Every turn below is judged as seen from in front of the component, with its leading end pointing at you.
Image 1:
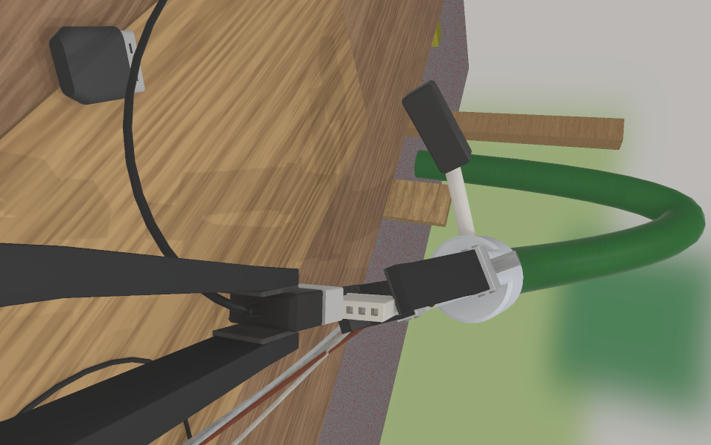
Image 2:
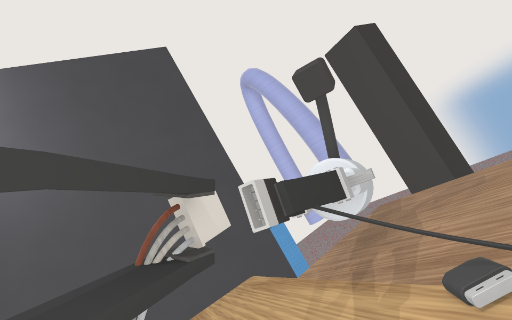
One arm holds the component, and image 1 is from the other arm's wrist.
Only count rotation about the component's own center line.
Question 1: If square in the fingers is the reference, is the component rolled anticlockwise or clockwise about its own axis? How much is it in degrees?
clockwise, 22.9°
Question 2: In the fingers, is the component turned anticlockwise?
no
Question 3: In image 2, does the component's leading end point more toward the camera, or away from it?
away
